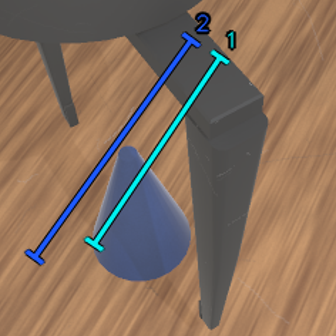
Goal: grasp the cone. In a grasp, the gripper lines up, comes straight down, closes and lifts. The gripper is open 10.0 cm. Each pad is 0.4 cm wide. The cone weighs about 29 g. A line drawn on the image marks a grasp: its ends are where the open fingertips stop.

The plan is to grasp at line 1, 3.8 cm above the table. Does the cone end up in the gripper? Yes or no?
Yes
